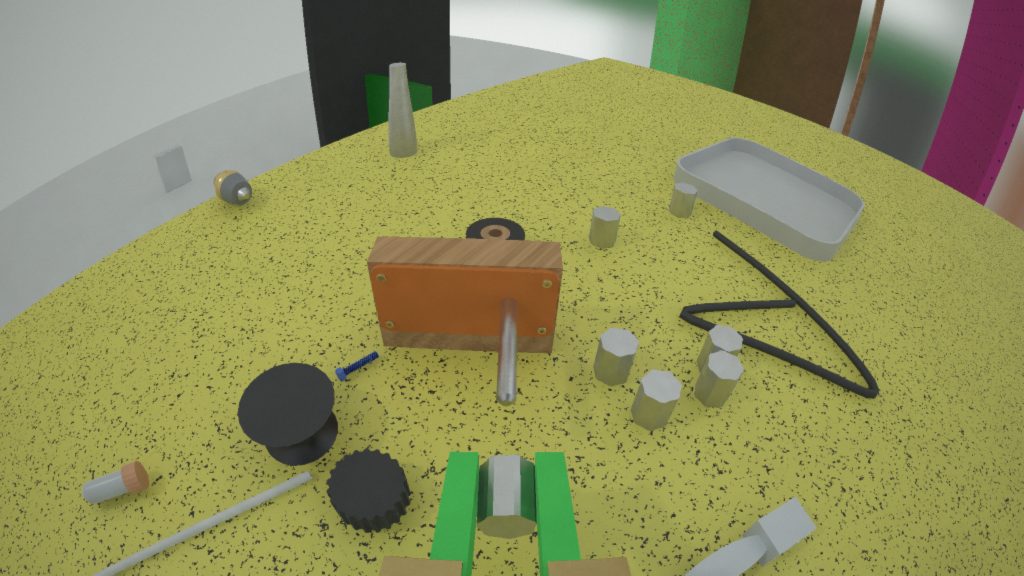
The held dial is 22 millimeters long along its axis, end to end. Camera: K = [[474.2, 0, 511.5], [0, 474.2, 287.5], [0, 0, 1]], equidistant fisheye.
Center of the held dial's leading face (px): (507, 468)
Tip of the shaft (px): (506, 403)
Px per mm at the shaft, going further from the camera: 1.6
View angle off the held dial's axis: 58.3 degrees
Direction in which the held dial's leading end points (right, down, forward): [0.00, -0.59, 0.80]
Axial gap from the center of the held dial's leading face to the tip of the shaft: 27 mm
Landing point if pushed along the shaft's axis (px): (508, 405)
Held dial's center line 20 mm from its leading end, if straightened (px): (506, 522)

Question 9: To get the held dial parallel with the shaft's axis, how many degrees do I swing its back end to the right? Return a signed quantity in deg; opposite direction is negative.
-0.7

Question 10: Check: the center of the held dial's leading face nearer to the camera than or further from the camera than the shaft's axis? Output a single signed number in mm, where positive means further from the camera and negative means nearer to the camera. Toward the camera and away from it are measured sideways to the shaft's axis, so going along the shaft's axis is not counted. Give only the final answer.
1

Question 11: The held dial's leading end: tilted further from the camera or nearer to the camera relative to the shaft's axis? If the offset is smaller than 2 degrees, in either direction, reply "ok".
Further
